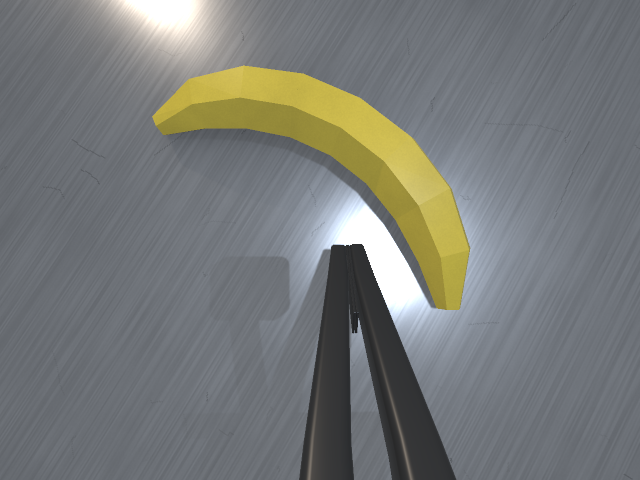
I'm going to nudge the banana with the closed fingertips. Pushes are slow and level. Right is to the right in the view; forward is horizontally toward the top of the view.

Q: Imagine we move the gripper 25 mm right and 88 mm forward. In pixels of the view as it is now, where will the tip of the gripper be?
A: (392, 84)

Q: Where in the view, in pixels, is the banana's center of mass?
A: (335, 148)

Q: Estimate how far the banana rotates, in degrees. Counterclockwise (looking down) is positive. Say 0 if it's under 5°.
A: 39
